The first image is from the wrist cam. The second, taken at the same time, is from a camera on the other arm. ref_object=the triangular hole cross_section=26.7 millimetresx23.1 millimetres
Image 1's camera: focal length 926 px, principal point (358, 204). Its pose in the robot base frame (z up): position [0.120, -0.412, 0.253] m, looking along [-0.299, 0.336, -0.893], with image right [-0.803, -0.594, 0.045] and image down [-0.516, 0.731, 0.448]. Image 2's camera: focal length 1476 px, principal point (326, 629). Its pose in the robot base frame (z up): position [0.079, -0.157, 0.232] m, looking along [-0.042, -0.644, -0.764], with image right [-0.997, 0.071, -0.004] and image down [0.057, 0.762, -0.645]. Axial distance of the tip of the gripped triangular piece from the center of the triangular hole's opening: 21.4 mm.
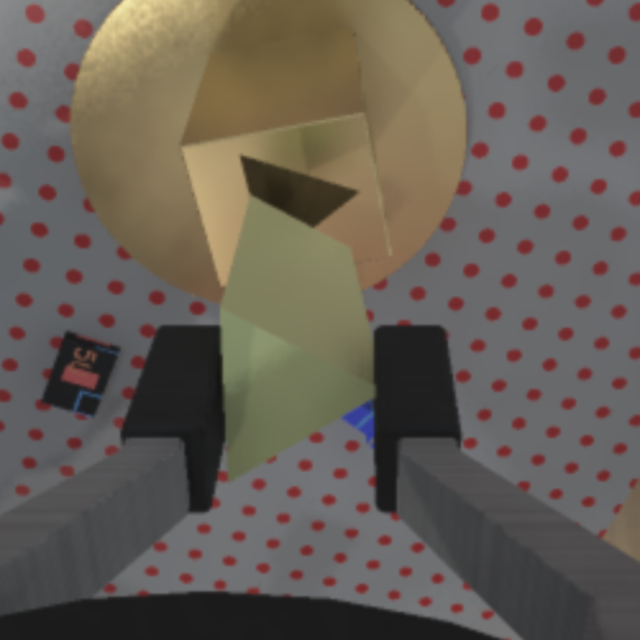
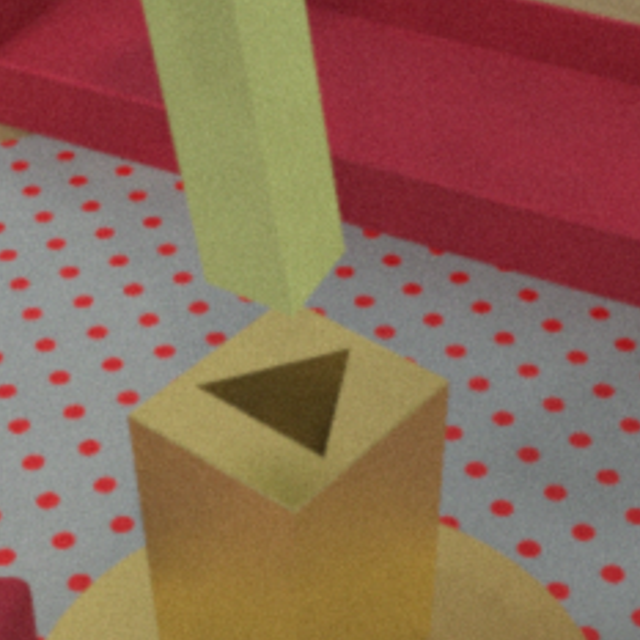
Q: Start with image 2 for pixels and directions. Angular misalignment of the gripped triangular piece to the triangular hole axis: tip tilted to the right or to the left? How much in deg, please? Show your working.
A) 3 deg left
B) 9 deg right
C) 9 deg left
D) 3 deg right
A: Tip at (281, 282)
30 mm back along its center line: (241, 78)
If it were straight, that would be at (274, 95)
The difference has a component of 33.2 px to the left
At about 7.45 px/mm, that's 33.2 / 7.45 = 4.5 mm
Its back end leans asin(4.5 / 30) = 9° that way, so its tip points to the right
Answer: B
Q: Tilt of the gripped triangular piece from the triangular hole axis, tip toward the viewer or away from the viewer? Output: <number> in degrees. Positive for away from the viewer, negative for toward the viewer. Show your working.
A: If it were straight, the gripped triangular piece would be seen about 53° from end-on
It's seen about 67° from end-on
Its back end leans 67 - 53 = 14° away from the viewer, so its tip points toward the viewer
Answer: -14
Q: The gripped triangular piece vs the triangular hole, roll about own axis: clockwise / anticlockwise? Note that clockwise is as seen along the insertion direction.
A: clockwise
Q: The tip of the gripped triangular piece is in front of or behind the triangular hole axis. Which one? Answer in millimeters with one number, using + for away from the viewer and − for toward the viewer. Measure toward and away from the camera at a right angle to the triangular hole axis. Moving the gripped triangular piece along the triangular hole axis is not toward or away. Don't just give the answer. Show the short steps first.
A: Image 2: tip at (281, 282), triangular hole at (290, 395)
Image 1: tip at (285, 249), triangular hole at (289, 204)
Let g be the gap along the axis, d the offset away from image 2's camera, and s the offset to the right in image 2
s ≈ -0.8 mm
In image 2 it looks 16.6 mm out along the axis: 0.76 g + 0.65 d = 16.6
In image 1 it looks 8.7 mm out along the axis: 0.45 g - 0.74 d + 0.5 s = 8.7
Solving: g = 21.3 mm, d = 0.6 mm
Answer: 0.6
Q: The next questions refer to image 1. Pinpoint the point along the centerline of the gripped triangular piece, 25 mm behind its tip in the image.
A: (283, 286)
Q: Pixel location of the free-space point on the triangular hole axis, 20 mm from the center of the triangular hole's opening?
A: (286, 250)
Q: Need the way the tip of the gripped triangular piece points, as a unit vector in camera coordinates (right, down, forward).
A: [-0.07, -0.19, 0.98]
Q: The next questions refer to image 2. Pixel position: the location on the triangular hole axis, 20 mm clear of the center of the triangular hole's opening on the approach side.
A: (286, 292)
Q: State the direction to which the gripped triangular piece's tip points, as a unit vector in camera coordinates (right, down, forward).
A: [0.16, 0.79, 0.59]
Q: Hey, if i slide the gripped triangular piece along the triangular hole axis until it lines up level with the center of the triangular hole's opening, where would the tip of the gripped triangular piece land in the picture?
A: (284, 393)
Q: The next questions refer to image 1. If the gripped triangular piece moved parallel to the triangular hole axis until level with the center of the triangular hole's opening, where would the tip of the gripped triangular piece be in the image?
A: (287, 200)
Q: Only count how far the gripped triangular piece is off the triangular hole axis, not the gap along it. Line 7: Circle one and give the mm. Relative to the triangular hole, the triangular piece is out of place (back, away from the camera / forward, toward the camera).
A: Forward, toward the camera, 1.0 mm
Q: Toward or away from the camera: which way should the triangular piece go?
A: Away from the camera
